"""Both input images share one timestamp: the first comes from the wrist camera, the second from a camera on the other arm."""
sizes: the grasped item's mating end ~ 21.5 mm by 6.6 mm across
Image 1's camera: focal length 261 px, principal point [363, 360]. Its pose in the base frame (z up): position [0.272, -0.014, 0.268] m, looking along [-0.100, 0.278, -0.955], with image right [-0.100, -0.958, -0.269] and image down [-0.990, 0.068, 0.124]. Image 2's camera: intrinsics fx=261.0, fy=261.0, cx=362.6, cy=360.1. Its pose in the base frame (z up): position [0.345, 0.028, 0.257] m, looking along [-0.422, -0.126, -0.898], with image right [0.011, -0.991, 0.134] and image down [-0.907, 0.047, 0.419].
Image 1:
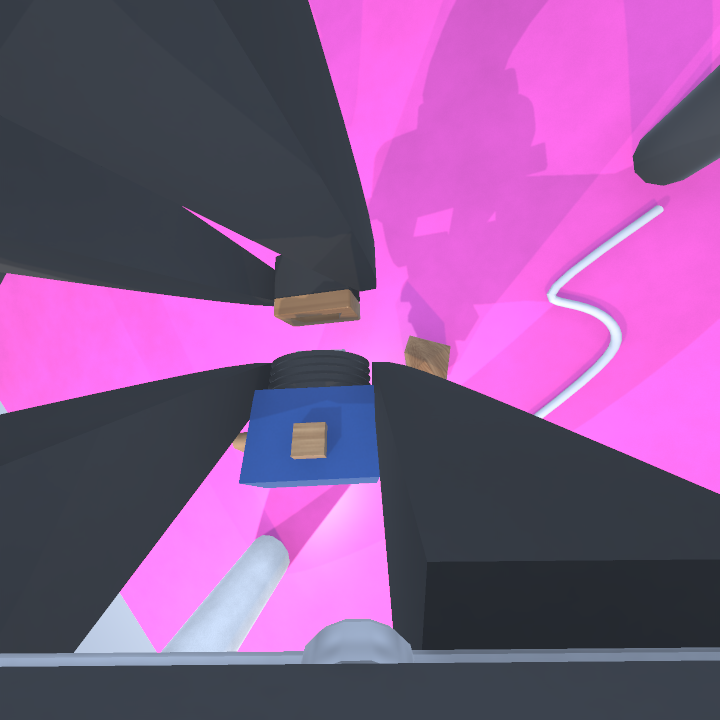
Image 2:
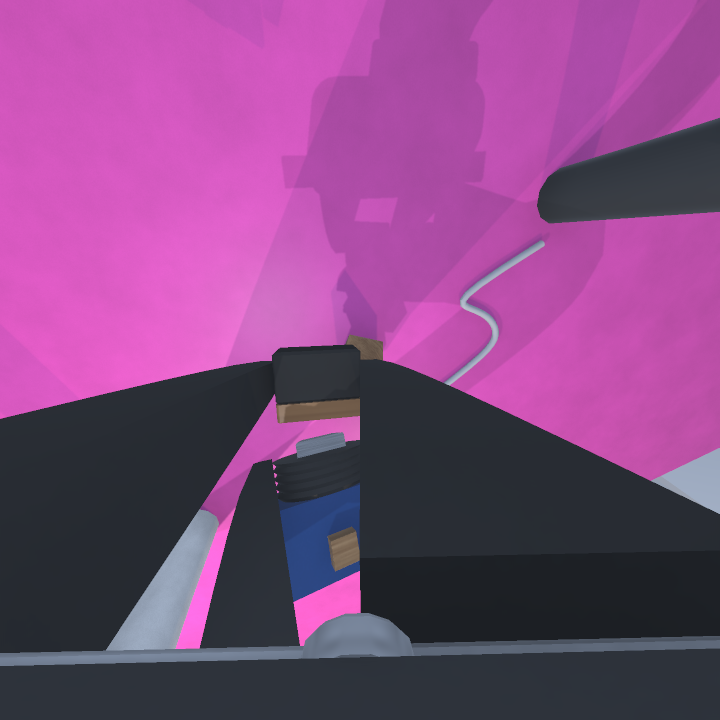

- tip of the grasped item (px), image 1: [321, 353]
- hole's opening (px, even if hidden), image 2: [320, 412]
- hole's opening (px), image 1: [318, 318]
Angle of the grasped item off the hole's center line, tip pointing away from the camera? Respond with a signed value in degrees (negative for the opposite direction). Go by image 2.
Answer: 20
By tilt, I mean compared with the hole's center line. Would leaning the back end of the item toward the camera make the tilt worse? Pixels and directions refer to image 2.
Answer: Yes
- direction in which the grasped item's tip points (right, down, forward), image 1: [-0.04, -0.87, 0.49]
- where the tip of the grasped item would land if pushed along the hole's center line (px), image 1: [321, 322]
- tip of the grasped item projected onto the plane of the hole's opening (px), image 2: [317, 407]
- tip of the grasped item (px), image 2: [318, 436]
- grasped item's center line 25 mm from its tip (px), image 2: [327, 495]
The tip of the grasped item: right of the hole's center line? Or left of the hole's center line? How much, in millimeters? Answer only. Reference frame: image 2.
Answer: left, 1.4 mm
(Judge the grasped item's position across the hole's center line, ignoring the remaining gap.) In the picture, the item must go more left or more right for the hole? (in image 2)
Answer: More right
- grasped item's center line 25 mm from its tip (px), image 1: [319, 409]
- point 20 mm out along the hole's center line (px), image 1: [318, 365]
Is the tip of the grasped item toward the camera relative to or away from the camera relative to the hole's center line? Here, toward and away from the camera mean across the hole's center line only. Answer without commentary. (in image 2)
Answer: away
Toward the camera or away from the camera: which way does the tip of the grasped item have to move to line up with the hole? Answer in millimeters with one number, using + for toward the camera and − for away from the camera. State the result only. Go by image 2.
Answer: 6.4
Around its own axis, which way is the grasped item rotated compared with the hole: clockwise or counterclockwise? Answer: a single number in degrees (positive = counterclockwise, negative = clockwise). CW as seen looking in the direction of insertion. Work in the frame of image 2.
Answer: -14
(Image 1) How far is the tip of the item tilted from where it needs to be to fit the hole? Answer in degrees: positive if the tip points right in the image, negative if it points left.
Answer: +2°
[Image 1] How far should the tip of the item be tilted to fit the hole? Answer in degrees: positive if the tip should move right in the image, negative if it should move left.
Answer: -2°
